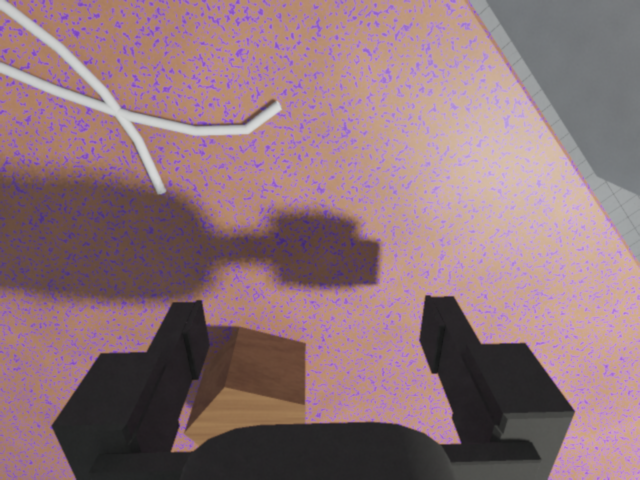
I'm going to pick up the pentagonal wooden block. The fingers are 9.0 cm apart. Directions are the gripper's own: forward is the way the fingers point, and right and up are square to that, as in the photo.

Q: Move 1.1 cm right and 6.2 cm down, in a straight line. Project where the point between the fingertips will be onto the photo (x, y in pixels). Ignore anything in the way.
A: (339, 421)

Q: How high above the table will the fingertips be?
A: 3.7 cm

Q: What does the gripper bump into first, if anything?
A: The pentagonal wooden block

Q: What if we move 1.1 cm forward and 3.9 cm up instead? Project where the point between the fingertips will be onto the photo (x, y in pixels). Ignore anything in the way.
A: (312, 224)

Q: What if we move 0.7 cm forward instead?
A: (313, 310)

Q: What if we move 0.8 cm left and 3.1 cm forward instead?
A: (297, 280)

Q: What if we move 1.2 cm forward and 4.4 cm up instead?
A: (312, 212)
